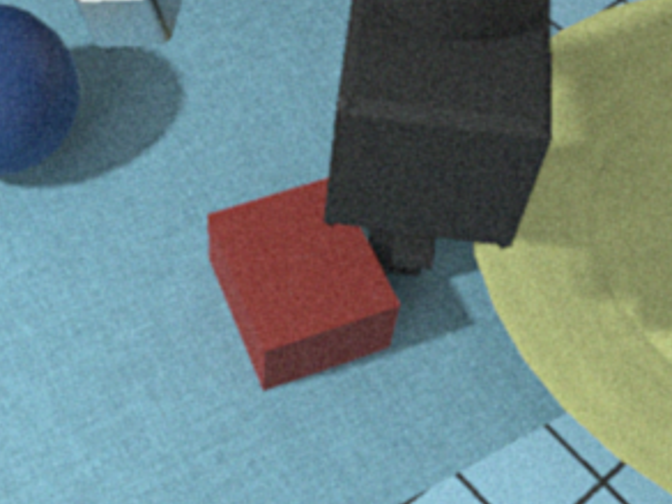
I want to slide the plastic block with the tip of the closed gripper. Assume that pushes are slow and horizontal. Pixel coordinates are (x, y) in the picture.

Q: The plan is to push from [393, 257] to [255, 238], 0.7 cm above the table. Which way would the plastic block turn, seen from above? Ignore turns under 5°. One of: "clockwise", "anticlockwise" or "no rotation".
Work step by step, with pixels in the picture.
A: In the picture, it goes mostly left.
The center of mass is at [299, 281]. Projected to the push's height, it's at [297, 293].
The push's line passes above the center of mass.
Pushing left, above the center of mass, turns it counterclockwise.
Answer: anticlockwise
